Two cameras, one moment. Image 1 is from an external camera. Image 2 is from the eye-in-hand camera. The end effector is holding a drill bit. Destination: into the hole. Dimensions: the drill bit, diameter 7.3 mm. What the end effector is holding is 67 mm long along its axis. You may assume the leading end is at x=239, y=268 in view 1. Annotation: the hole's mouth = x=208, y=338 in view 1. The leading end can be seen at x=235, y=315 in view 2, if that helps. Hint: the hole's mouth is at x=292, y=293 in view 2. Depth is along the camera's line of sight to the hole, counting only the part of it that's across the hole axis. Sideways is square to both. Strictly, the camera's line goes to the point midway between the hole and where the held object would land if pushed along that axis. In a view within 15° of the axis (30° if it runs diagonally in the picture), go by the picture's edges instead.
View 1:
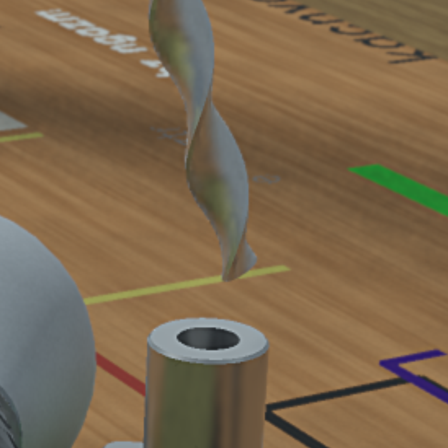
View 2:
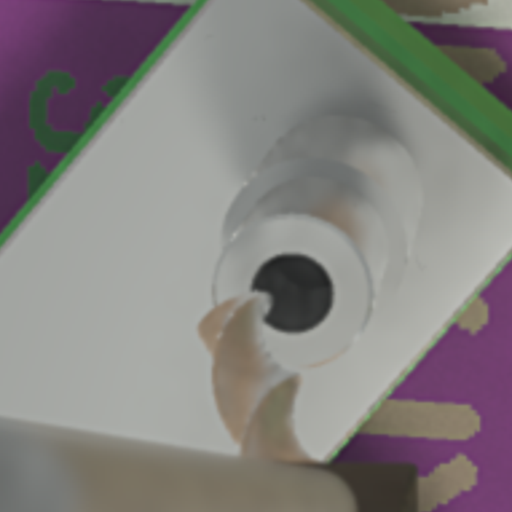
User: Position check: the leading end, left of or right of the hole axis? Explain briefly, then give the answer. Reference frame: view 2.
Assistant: Leading end at x=235, y=315, hole at x=292, y=293
Gap along the axis ≈ 8.5 mm
Pushed straight in, it lands at x=249, y=290
Its miss has a component of 39.6 px left
Scale that way ≈ 10.79 px/mm
Offset = 39.6 / 10.79 = 3.7 mm
Final answer: Left
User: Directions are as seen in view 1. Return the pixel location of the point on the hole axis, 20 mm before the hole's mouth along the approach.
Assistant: x=216, y=183
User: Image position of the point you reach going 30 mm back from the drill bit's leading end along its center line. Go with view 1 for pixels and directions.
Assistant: x=182, y=40
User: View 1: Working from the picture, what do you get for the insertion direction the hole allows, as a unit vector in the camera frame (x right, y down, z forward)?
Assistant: [-0.04, 0.91, 0.40]
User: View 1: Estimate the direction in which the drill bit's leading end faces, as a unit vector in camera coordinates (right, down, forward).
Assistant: [0.24, 0.86, 0.44]
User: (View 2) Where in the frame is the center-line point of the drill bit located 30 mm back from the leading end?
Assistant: x=281, y=459
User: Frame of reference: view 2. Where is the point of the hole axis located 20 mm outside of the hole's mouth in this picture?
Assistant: x=262, y=354
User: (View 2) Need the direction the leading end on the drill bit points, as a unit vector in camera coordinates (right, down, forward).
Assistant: [-0.27, -0.31, 0.91]
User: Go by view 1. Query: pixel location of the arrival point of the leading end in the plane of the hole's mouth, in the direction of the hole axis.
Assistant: x=235, y=333
